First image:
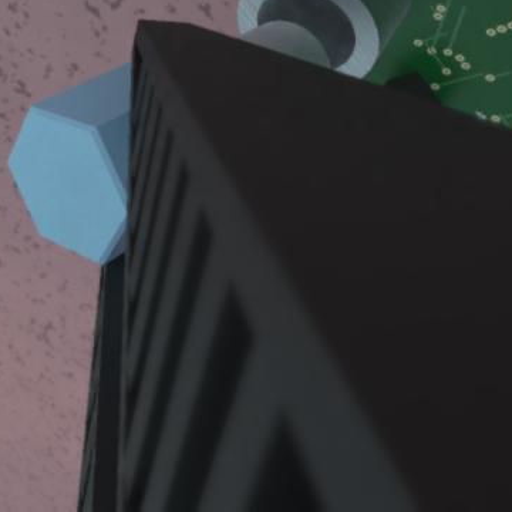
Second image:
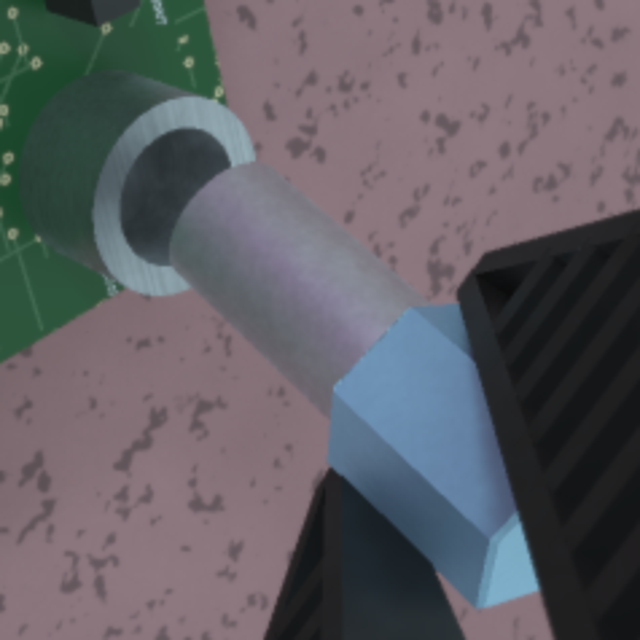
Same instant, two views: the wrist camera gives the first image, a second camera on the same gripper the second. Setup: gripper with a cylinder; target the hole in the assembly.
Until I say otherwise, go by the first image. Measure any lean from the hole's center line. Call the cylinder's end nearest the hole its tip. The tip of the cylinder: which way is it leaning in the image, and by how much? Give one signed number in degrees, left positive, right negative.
-15°

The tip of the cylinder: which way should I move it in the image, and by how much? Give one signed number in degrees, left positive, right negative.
15°

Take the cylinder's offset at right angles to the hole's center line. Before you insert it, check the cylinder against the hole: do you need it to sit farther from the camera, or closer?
Farther

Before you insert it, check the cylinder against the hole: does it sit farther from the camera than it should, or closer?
Closer

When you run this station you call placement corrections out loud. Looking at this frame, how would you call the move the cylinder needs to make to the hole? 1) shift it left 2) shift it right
1

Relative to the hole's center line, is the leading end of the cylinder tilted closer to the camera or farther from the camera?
farther

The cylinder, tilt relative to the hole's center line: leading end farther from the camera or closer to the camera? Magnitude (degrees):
12 deg farther

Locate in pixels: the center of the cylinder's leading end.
(284, 68)

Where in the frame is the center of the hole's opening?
(304, 31)

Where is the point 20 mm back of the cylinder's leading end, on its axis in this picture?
(194, 117)

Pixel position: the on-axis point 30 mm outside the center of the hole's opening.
(203, 170)

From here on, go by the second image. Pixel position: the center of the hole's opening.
(178, 197)

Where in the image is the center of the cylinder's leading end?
(226, 221)

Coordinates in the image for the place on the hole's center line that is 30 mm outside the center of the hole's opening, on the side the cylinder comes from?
(392, 288)

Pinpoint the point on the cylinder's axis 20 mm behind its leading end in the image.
(367, 350)

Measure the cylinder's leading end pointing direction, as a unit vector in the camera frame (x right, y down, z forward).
[-0.60, -0.54, 0.58]

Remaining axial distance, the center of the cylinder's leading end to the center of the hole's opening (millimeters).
9 mm

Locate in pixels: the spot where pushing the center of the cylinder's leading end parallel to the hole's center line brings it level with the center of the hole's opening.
(170, 197)

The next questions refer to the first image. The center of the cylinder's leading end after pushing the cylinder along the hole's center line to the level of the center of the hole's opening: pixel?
(311, 31)
